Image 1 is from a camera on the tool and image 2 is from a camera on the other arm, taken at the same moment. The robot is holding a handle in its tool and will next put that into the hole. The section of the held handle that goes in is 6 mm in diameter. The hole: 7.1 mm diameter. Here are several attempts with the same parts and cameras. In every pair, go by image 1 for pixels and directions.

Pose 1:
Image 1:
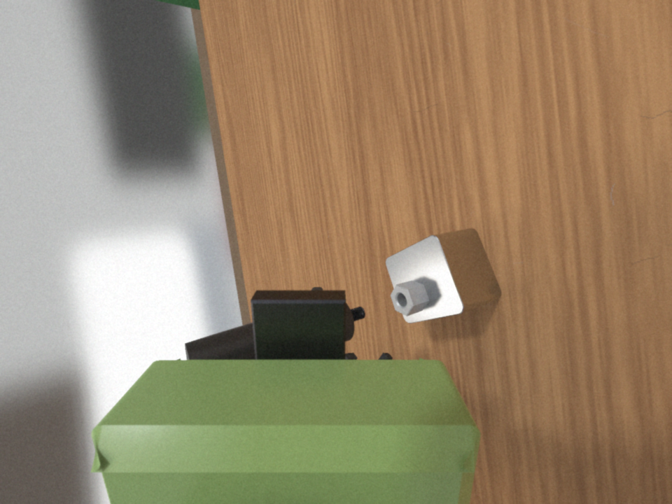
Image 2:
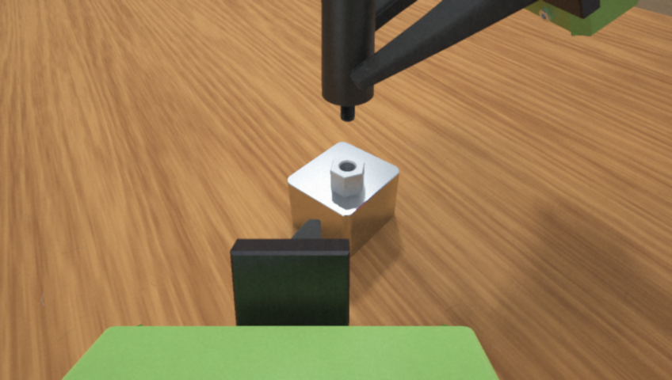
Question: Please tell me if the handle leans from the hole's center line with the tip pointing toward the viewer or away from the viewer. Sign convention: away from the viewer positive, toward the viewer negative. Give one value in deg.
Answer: -0.1

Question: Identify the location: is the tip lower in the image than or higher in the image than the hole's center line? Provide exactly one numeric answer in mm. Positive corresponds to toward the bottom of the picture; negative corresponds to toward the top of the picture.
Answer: 0

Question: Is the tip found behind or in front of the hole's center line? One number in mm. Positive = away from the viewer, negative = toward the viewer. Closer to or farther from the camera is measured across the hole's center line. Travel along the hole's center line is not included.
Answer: 0
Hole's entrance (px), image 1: (400, 300)
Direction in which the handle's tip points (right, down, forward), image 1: [0.85, -0.15, 0.50]

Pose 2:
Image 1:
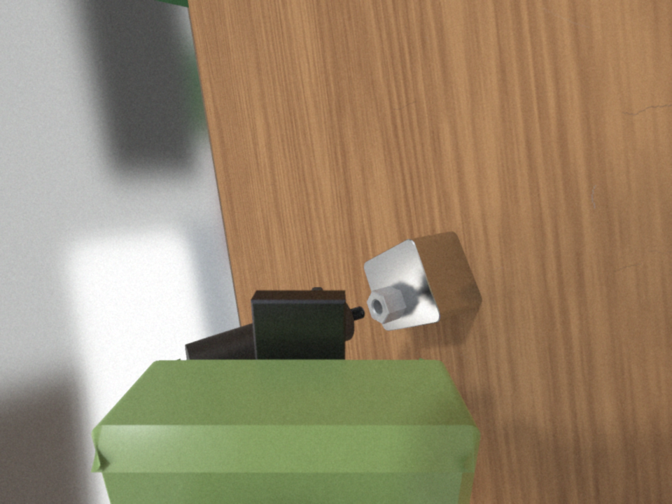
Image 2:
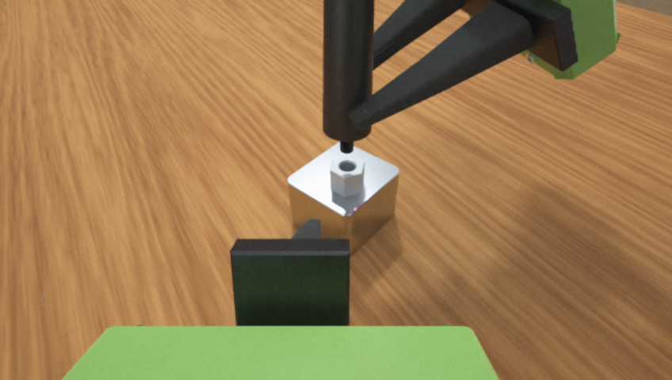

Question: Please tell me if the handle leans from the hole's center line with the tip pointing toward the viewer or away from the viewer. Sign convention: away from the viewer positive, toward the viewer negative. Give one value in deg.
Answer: +0.4

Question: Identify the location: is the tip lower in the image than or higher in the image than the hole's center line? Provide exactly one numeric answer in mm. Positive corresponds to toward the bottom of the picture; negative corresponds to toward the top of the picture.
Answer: 0

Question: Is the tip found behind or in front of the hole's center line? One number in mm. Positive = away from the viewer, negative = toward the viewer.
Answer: +1
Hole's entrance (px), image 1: (376, 307)
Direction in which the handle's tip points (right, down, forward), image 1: [0.84, -0.15, 0.52]

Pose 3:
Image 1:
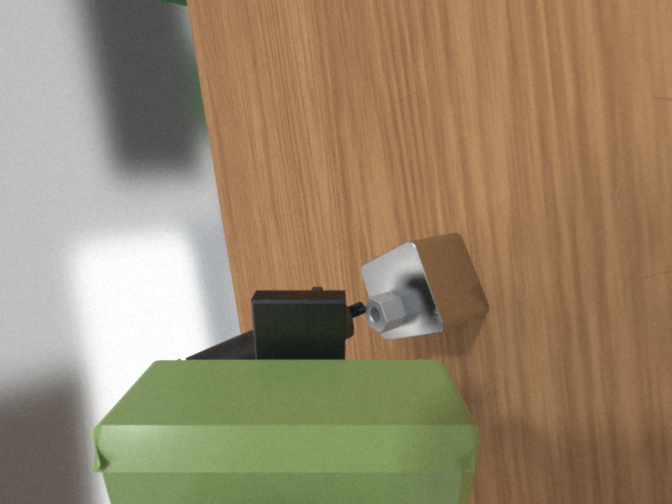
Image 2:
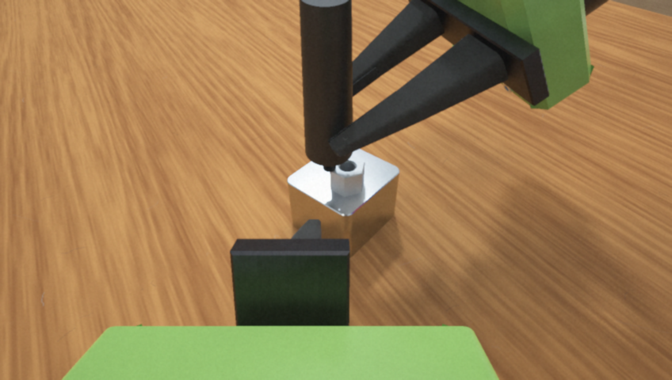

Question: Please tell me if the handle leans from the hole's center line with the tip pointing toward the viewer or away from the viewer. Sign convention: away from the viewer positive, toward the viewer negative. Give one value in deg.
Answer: -5.6

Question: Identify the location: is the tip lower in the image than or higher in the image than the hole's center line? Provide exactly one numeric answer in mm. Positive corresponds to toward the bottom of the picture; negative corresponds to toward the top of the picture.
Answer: -5

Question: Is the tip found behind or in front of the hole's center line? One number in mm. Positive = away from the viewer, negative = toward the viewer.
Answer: +7
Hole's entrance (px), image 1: (374, 315)
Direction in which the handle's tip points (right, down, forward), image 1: [0.86, -0.27, 0.44]

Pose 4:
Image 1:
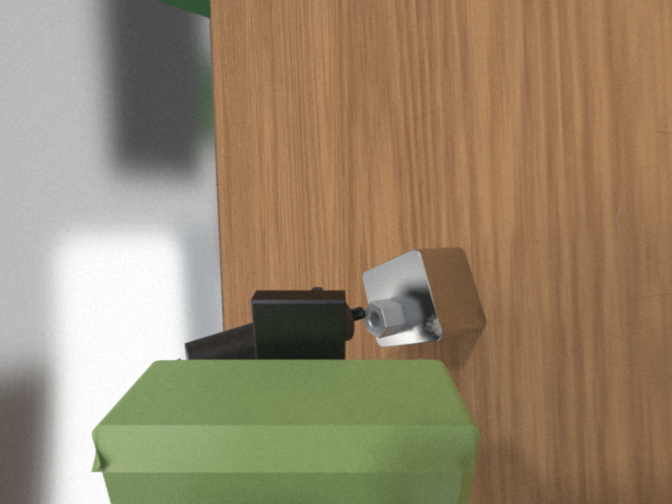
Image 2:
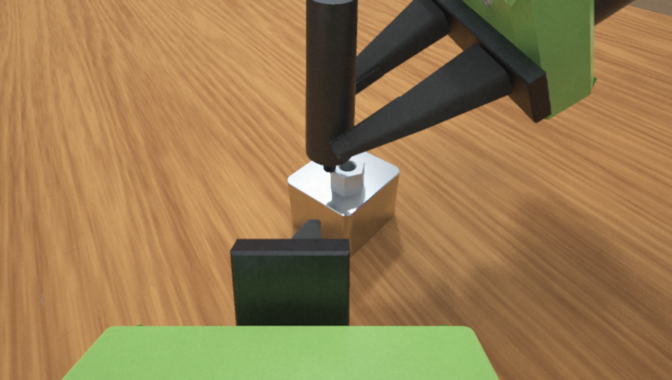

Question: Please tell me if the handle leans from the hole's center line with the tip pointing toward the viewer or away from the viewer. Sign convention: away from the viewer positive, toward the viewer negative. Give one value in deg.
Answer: -3.3

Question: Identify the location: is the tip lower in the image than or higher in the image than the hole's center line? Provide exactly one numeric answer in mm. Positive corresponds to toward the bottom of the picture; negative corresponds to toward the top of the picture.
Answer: -4

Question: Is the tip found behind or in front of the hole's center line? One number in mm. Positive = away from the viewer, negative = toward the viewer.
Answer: +7
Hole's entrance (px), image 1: (373, 319)
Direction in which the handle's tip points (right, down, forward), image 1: [0.85, -0.15, 0.50]

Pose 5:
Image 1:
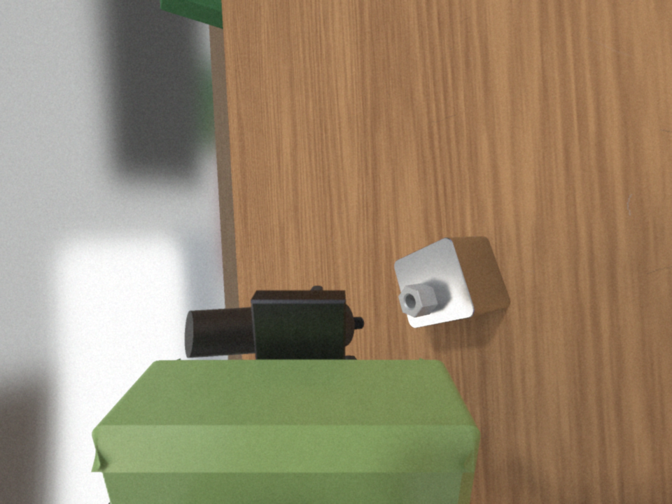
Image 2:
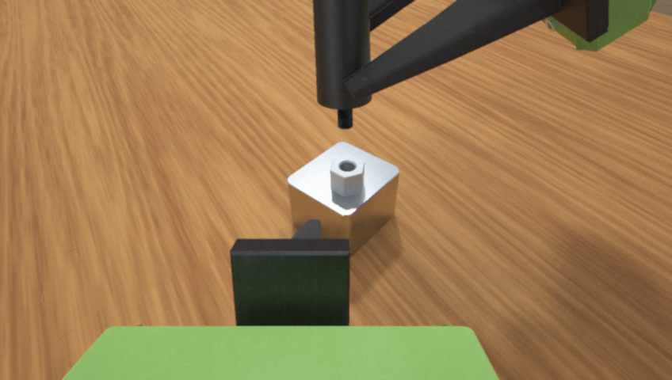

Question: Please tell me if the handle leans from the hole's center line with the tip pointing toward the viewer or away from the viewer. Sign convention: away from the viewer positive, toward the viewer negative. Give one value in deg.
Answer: +3.6

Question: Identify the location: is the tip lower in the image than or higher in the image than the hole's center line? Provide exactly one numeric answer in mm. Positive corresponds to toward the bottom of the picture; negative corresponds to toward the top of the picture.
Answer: +5

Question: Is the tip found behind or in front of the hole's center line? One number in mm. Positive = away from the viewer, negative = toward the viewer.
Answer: +7
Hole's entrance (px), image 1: (409, 301)
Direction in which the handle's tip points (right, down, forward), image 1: [0.83, 0.07, 0.56]
